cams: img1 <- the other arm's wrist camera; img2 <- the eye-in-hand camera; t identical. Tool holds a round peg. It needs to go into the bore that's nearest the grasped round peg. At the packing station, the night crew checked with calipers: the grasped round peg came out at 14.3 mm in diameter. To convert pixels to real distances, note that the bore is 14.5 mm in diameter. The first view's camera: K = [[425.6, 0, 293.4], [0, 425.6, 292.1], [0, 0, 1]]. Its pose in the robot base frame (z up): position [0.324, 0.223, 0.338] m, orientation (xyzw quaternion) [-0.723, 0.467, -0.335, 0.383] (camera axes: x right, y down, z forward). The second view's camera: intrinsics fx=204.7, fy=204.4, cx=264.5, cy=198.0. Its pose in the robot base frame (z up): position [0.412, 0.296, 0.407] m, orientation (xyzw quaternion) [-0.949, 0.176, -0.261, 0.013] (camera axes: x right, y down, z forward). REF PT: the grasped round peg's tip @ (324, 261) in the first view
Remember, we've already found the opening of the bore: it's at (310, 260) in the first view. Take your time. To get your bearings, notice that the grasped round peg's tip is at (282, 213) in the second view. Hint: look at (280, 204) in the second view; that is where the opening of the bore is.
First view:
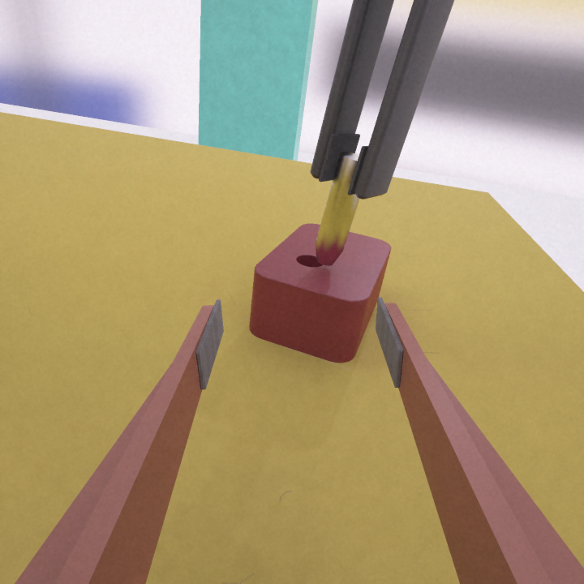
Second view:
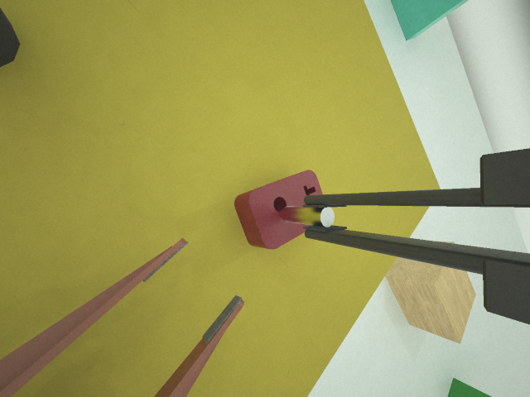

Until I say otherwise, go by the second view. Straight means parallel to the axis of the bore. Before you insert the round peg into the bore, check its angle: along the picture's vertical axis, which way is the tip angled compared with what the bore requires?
Up
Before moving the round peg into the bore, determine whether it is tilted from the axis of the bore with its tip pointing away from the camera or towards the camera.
Towards
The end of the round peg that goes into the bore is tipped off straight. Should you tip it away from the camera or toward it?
away
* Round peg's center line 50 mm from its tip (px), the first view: (354, 162)
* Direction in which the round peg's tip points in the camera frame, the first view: [-0.23, 0.83, 0.50]
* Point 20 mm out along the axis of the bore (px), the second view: (293, 202)
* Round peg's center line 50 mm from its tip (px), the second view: (324, 216)
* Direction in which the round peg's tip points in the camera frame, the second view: [-0.53, 0.02, 0.85]
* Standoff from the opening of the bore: 3.2 mm
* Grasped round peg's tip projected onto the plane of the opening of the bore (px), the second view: (280, 213)
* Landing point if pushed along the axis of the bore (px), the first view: (323, 267)
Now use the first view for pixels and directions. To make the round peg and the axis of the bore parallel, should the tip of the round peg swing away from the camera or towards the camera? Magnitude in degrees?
Towards, 1°
